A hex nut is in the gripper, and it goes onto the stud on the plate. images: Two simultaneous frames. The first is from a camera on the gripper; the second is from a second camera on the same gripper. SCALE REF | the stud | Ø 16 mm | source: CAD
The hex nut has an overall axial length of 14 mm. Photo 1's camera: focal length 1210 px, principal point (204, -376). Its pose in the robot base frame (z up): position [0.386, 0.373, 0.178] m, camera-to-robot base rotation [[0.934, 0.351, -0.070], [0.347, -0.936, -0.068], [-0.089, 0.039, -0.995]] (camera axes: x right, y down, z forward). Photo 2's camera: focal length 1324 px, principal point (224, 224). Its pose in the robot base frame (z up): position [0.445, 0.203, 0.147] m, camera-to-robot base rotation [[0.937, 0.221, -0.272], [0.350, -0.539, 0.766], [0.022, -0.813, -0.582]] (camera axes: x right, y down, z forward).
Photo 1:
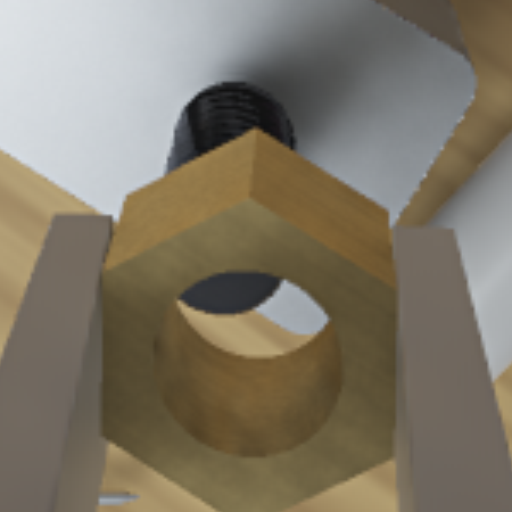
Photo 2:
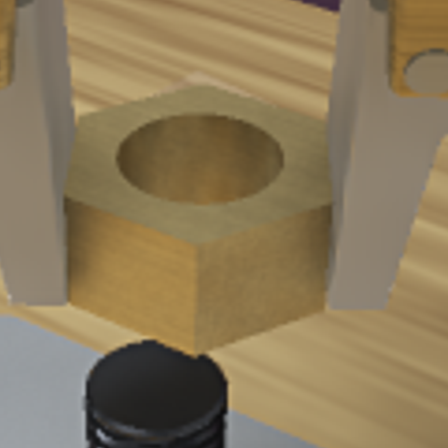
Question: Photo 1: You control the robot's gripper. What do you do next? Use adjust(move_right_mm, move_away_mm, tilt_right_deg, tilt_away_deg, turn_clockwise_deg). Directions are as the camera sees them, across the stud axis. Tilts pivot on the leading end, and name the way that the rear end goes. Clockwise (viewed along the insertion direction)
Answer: adjust(-3.8, 5.2, 0, 0, 0)
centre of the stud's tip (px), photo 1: (220, 249)
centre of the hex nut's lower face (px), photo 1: (254, 274)
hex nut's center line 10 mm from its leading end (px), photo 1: (249, 338)
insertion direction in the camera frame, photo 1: [0.09, -0.04, 1.00]
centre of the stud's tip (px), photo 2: (156, 383)
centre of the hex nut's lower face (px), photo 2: (198, 265)
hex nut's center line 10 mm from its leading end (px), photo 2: (199, 186)
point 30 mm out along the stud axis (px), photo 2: (153, 147)
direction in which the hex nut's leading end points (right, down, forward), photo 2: [-0.02, 0.81, 0.58]
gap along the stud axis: 12.5 mm
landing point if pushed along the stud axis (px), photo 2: (197, 354)
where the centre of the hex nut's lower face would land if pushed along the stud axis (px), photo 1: (260, 208)
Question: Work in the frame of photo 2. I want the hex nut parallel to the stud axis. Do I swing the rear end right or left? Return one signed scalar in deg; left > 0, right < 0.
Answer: 0.0
